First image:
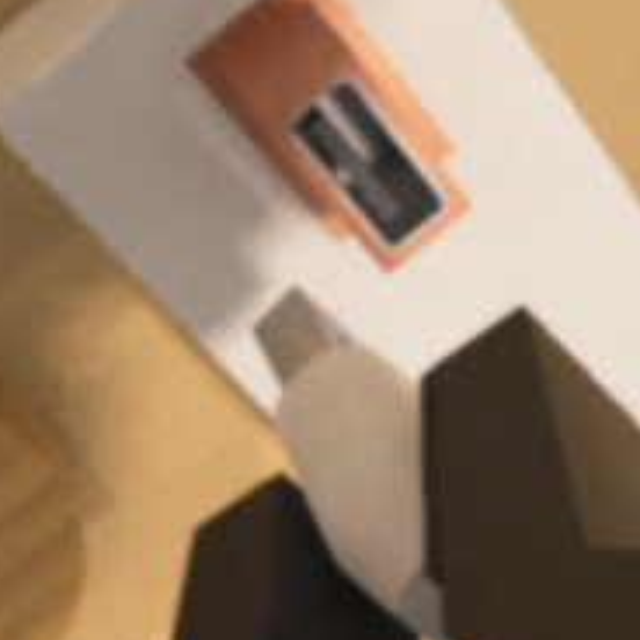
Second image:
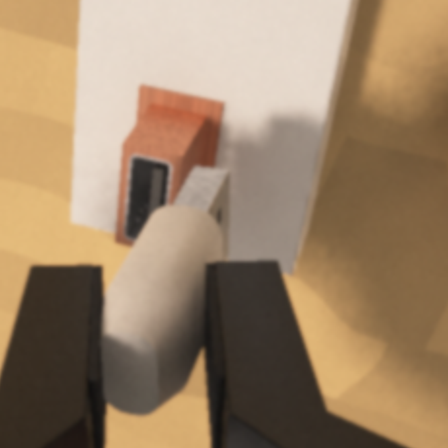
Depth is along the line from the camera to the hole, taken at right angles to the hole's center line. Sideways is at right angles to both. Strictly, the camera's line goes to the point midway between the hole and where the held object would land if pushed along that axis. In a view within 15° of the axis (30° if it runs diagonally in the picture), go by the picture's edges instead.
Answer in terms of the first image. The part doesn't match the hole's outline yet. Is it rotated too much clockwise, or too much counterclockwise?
It's rotated too much counterclockwise.

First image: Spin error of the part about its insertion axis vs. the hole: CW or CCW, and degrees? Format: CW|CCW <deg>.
CCW 7.7

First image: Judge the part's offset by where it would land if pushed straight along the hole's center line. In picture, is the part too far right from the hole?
No

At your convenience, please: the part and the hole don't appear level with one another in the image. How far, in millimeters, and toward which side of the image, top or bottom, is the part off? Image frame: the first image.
Toward the bottom, 10.6 mm

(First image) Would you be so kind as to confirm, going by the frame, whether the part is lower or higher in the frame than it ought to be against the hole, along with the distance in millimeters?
Lower, 10.6 mm
